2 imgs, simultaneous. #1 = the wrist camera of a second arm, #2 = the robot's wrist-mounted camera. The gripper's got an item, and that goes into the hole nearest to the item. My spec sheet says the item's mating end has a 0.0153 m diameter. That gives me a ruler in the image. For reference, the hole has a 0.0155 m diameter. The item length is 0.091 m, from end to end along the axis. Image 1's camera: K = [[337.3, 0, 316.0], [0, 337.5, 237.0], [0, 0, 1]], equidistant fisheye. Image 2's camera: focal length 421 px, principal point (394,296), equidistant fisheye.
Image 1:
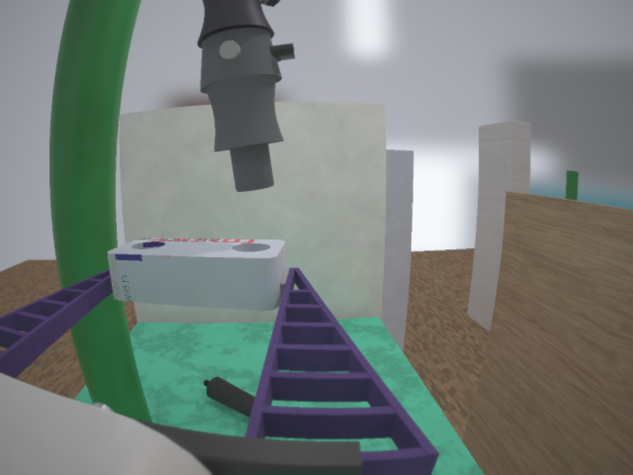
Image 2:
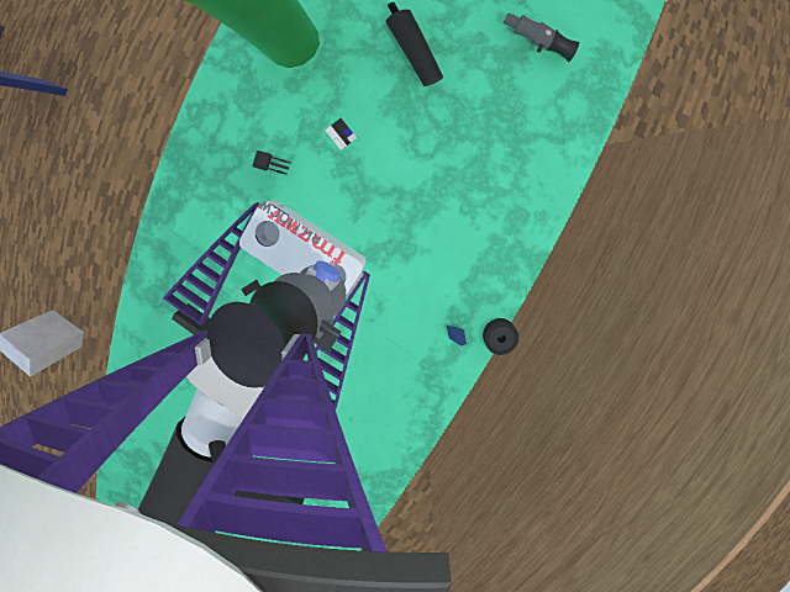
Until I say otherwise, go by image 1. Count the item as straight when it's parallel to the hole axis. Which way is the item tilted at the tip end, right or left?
Right

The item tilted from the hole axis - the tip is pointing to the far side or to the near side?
Far side

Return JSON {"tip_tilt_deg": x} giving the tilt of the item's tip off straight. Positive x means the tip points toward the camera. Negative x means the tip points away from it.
{"tip_tilt_deg": -3}

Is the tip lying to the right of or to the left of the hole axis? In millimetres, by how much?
Right, 2.0 mm

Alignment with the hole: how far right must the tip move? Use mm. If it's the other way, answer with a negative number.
-2.0

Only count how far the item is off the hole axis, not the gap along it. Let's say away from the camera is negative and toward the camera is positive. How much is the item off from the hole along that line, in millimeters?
-1.6 mm
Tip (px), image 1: (255,188)
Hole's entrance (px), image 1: (251,247)
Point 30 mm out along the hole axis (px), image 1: (249,171)
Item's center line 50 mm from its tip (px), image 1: (238,64)
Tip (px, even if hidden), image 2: (330,284)
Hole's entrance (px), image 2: (333,276)
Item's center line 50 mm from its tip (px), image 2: (292,311)
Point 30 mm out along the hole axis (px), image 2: (323,289)
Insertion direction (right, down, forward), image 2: [0.03, -0.26, 0.97]
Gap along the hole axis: 23.2 mm
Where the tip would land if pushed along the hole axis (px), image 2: (337,275)
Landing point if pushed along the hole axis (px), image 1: (256,246)

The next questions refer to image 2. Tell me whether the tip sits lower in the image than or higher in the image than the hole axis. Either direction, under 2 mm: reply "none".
none

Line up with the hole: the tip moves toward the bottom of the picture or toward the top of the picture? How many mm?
Down, 0.7 mm
